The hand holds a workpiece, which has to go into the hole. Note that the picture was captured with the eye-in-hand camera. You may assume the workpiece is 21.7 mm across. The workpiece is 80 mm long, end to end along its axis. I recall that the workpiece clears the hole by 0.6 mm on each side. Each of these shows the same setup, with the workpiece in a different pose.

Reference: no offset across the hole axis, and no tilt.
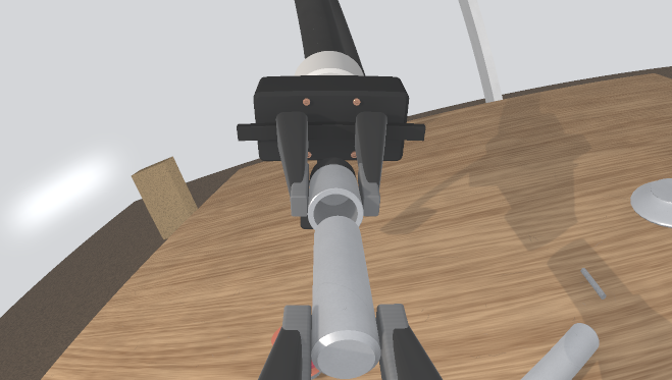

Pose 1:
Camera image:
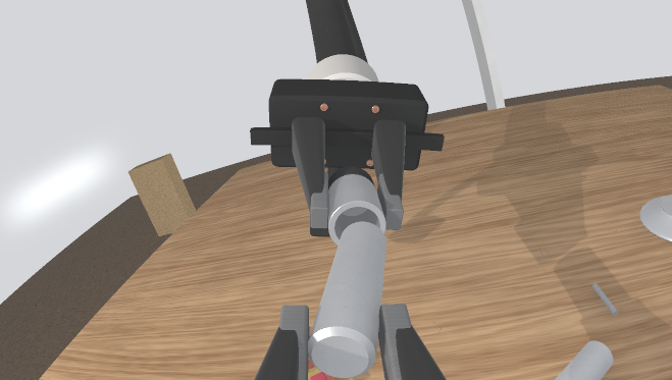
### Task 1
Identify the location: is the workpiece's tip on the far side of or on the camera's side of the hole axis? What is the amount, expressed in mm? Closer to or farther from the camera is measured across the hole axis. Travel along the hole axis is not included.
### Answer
1 mm to the far side
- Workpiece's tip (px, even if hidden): (363, 240)
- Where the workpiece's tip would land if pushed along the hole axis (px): (361, 228)
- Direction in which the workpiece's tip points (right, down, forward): [0.18, -0.45, 0.87]

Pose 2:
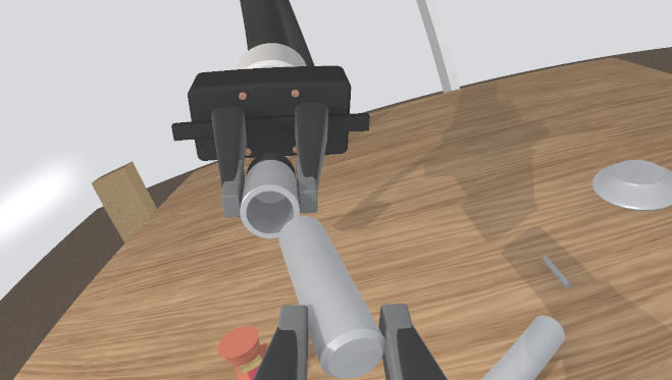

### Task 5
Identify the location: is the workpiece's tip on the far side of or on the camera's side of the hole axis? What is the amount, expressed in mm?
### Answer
7 mm to the far side
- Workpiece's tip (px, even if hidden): (301, 235)
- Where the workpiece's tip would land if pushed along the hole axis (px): (299, 223)
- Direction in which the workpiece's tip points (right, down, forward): [-0.24, -0.49, 0.84]

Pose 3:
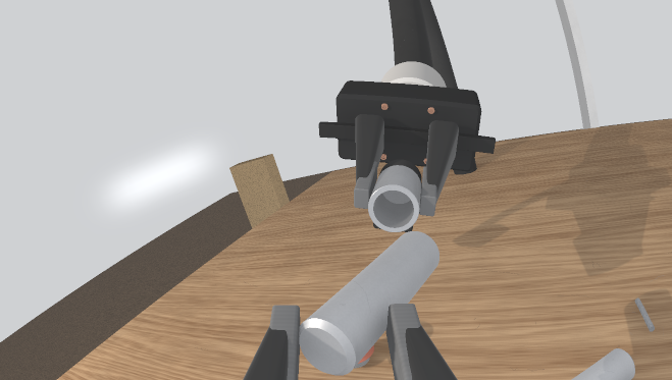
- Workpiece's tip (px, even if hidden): (418, 251)
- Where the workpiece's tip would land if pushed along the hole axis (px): (422, 213)
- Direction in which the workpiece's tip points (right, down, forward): [0.56, -0.37, 0.74]
